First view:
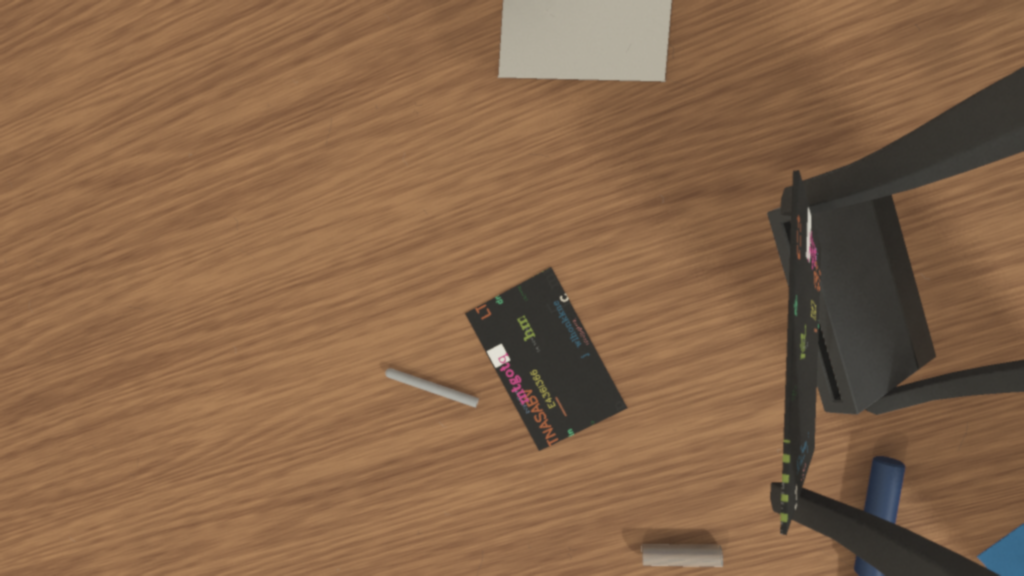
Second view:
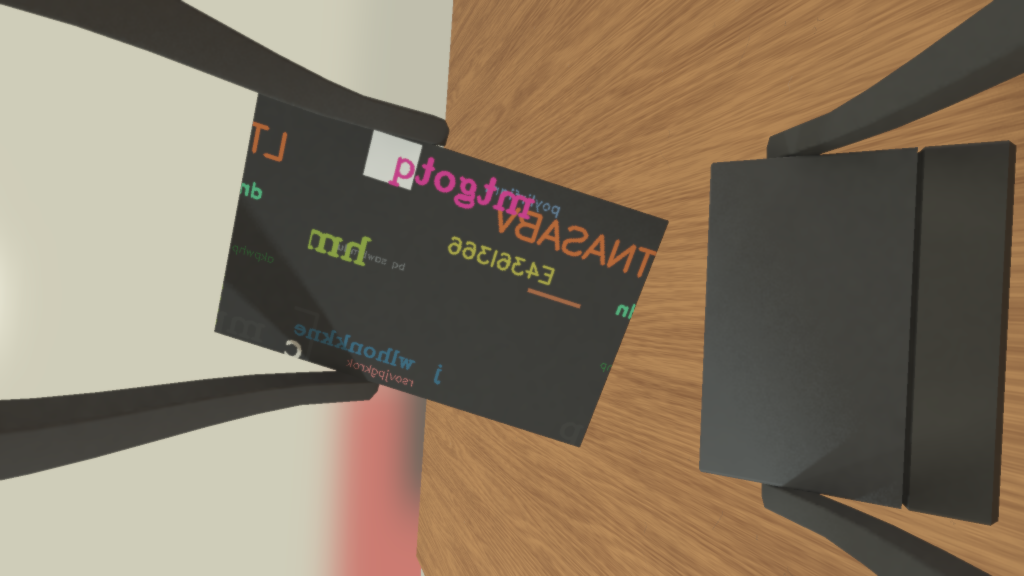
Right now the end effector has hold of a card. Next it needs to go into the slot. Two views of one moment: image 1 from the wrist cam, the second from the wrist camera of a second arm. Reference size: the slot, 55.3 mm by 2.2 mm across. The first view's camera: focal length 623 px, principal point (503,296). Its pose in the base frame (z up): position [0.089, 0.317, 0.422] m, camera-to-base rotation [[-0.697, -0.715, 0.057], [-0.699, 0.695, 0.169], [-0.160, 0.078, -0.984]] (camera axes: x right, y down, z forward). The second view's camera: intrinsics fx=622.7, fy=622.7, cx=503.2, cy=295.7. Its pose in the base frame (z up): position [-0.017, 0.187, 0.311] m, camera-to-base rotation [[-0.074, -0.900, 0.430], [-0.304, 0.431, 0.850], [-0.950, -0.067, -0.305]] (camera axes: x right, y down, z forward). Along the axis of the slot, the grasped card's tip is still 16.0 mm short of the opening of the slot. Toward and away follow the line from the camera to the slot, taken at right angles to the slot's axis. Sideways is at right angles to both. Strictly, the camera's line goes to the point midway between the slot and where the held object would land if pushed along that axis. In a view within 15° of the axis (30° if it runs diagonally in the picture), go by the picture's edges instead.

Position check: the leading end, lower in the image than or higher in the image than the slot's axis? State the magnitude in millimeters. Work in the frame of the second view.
6.2 mm lower

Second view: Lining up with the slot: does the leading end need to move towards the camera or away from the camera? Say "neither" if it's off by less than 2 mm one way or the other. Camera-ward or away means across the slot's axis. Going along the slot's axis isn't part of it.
away

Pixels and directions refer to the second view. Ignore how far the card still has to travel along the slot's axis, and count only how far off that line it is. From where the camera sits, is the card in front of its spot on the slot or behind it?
in front

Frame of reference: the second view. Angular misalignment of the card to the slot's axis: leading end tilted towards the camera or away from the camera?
away

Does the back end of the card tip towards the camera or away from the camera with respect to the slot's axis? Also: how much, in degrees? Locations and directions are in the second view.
34.1° towards

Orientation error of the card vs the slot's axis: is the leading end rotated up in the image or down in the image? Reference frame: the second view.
down

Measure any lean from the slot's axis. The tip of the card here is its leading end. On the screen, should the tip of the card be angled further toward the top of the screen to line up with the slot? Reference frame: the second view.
Yes

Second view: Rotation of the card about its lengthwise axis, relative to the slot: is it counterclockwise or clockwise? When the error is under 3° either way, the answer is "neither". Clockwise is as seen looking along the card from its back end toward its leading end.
clockwise
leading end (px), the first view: (816,348)
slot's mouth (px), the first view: (811,312)
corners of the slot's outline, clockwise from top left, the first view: (782,223), (789,222), (840,400), (833,400)
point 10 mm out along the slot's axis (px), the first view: (791,323)
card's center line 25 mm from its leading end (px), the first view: (811,348)
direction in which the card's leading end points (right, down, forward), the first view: [0.48, 0.07, 0.87]
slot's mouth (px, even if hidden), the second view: (711,317)
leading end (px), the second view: (621,340)
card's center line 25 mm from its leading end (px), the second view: (510,304)
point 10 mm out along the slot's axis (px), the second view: (664,314)
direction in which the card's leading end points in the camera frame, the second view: [0.95, 0.31, 0.02]
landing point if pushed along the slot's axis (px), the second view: (697,346)
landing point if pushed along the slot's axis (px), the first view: (848,328)

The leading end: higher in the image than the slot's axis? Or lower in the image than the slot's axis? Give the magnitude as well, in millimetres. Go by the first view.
9.0 mm lower

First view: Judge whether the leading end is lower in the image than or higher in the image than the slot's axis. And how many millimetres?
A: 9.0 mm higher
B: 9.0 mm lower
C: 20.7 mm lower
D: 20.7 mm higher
B
